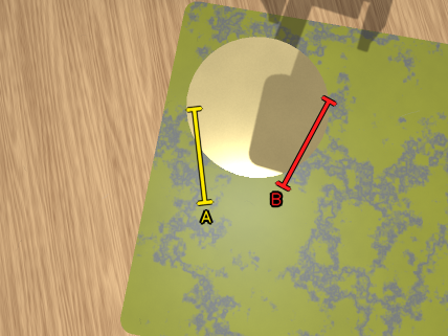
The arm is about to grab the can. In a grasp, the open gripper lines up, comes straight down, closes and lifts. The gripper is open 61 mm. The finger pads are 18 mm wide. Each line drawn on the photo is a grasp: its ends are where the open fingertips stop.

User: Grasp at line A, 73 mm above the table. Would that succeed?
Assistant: No.
